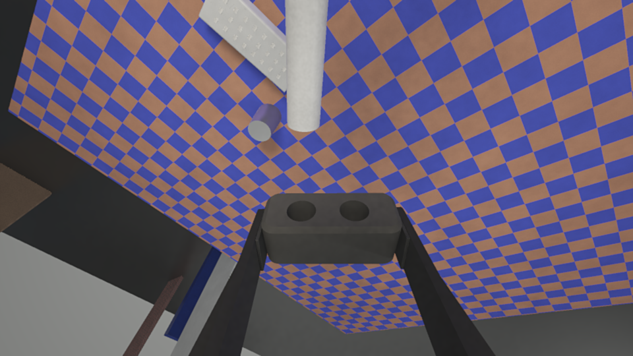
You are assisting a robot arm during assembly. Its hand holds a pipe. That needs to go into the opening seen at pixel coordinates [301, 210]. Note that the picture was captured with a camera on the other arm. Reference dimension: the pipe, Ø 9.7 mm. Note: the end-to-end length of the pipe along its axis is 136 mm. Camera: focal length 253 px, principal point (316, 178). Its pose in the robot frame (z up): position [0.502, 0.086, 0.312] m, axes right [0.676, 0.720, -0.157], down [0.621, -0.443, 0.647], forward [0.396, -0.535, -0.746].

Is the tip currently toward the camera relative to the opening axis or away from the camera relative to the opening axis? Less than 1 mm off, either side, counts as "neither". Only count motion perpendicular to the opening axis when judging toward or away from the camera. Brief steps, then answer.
Tip at (303, 124), opening at (301, 210)
Gap along the axis ≈ 27.3 mm
Pushed straight in, it lands at (307, 192)
Its miss has a component of 17.3 px away from the camera
Scale that way ≈ 1.92 px/mm
Offset = 17.3 / 1.92 = 9.0 mm
=> away
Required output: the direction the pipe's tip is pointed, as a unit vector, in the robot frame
[0.69, -0.72, 0.05]
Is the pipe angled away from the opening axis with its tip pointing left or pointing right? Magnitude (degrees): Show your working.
Tip at (303, 124)
20 mm back along its center line: (305, 51)
If it were straight, that would be at (299, 51)
The difference has a component of 5.8 px right
At about 3.95 px/mm, that's 5.8 / 3.95 = 1.5 mm
Its tail end leans asin(1.5 / 20) = 4° that way, so its tip points left
=> left, 4 deg
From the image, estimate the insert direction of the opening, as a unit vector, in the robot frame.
[0.75, -0.66, 0.06]
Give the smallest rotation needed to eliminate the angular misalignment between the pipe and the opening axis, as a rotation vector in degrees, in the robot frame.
[-1, 0, 5]
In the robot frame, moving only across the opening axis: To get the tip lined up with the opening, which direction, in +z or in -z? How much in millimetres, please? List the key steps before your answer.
Move right ≈ -2.5 mm, along [0.65, 0.72, -0.24]
Move away from the camera ≈ -9.0 mm, along [-0.12, -0.22, -0.97]
z: -2.5 × -0.24 + -9.0 × -0.97 = 9.3 mm
=> +z, 9.3 mm
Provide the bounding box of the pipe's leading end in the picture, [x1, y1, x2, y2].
[287, 116, 319, 131]
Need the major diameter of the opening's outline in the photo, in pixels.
29 px
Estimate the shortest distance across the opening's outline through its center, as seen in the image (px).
21 px
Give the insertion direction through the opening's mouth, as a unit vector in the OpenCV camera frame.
[0.02, 0.80, 0.61]
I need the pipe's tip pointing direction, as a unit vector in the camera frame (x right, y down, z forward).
[-0.06, 0.78, 0.63]
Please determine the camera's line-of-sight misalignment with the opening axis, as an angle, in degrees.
46 deg
